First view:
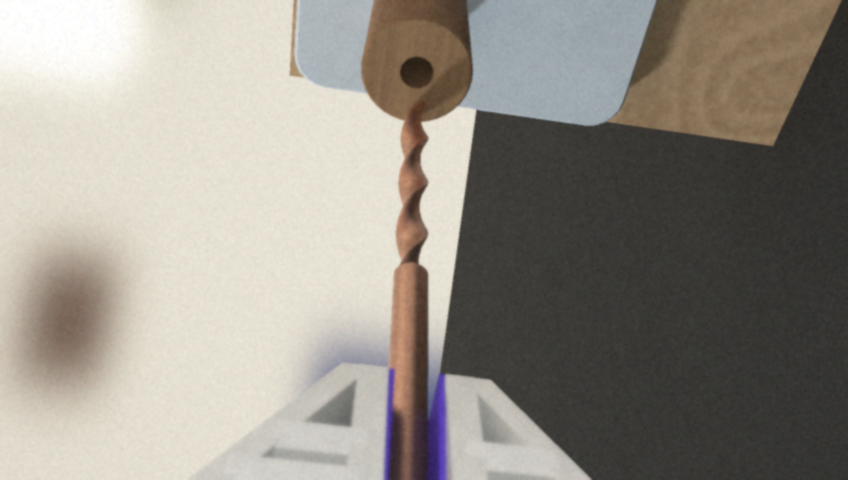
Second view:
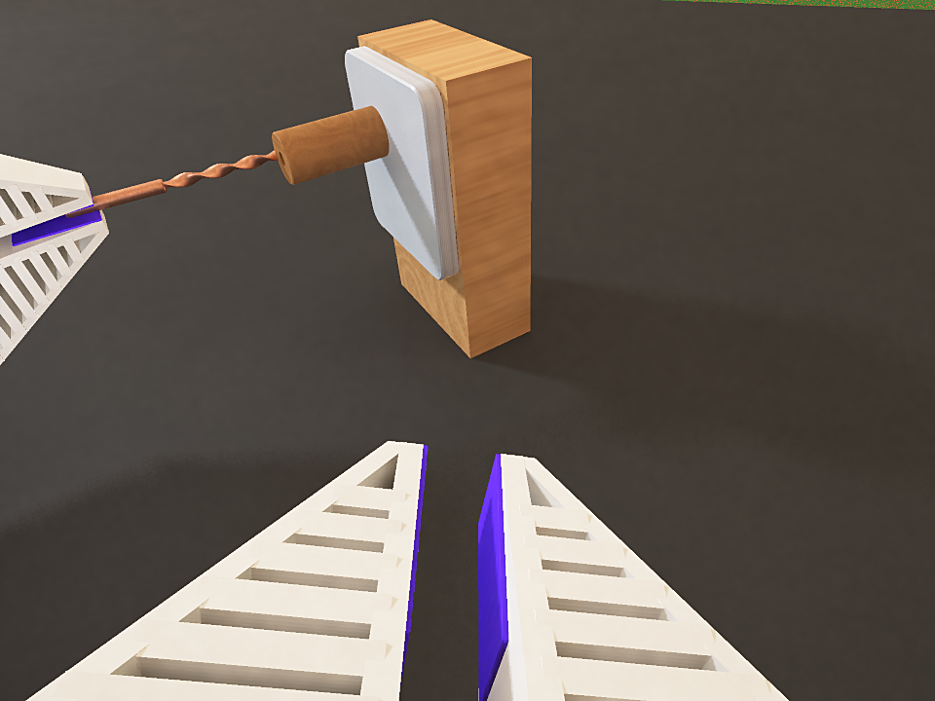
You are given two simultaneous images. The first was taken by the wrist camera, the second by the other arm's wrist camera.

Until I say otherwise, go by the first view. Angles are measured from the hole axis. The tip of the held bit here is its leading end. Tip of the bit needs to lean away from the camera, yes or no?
Yes
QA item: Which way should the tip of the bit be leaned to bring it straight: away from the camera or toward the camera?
The tip should be leaned 6° away from the camera.
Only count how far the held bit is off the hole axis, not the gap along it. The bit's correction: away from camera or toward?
Toward the camera.
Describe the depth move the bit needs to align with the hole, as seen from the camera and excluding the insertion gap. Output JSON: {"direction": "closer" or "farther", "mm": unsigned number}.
{"direction": "closer", "mm": 6}
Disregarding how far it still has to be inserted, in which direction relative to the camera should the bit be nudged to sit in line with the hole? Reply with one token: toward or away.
toward
